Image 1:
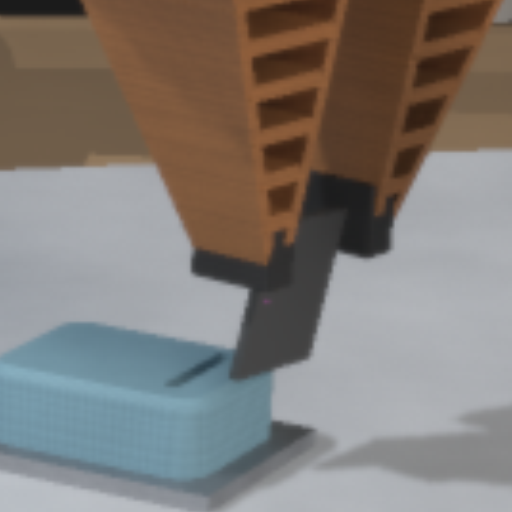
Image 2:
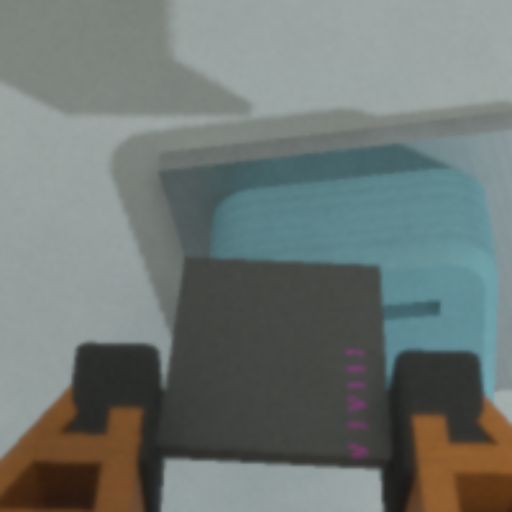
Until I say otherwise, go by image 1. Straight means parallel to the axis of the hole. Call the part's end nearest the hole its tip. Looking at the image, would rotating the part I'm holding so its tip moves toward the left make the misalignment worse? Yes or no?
Yes
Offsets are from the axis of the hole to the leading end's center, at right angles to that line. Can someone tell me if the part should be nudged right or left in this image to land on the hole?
It should be nudged left.
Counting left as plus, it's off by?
-13.4 mm
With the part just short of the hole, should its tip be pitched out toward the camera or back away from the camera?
Out toward the camera
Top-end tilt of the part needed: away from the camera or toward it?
The top end needs tilting 5° away from the camera.
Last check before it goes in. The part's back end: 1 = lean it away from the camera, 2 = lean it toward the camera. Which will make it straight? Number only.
1
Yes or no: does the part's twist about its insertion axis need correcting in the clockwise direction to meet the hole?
No
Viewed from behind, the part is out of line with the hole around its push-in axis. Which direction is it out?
Clockwise
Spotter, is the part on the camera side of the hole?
No
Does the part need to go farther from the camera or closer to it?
Closer to the camera, by 1.0 mm.
